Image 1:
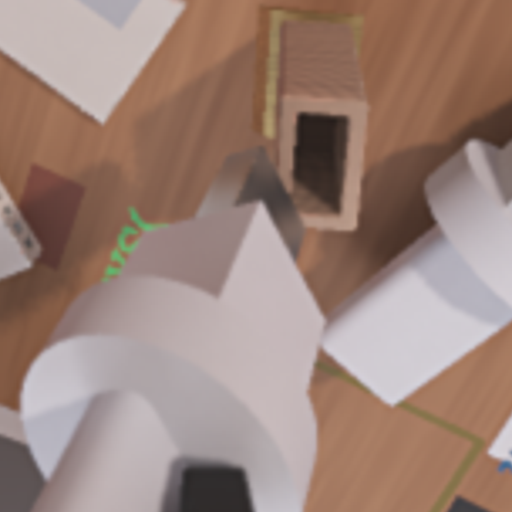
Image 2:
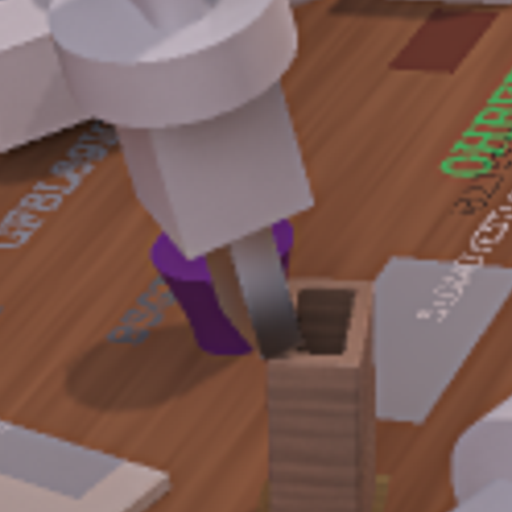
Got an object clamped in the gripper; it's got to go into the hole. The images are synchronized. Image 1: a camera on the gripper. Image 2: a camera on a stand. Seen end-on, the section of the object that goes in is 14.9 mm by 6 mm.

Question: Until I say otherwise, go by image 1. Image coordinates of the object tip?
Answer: [267, 190]
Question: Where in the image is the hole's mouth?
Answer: [318, 165]
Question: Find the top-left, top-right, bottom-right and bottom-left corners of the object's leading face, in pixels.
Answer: [229, 155], [263, 145], [305, 225], [271, 234]
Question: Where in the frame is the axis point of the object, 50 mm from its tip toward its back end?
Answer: [157, 453]
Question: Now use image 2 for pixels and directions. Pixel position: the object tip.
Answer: [262, 328]
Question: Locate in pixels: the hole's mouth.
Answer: [320, 319]
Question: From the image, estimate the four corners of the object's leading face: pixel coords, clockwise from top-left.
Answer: [223, 312], [261, 295], [302, 344], [263, 361]
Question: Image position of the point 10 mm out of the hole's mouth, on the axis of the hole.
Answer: [319, 254]
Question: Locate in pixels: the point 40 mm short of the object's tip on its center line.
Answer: [186, 73]
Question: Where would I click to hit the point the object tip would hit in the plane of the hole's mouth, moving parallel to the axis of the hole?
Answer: [262, 334]
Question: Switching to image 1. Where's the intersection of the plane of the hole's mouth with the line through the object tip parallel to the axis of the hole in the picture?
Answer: [267, 187]
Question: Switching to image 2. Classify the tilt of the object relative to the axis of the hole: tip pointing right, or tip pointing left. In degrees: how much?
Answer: right, 12°
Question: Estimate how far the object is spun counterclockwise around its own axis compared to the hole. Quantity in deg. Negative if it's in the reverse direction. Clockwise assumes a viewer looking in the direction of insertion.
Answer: 29
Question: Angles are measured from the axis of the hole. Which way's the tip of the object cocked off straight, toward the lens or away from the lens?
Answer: Away
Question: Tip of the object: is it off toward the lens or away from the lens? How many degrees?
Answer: Away from the lens, 3°
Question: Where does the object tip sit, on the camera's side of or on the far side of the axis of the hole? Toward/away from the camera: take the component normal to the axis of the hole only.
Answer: camera's side
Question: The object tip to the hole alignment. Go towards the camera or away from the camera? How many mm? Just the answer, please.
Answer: away, 3 mm
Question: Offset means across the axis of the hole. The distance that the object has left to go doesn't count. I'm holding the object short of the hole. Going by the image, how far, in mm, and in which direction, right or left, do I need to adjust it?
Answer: 8 mm, right
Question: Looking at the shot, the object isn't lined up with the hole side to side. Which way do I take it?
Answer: Right
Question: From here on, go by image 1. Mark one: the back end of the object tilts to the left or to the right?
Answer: left
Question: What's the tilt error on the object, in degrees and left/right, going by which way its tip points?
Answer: 12° right
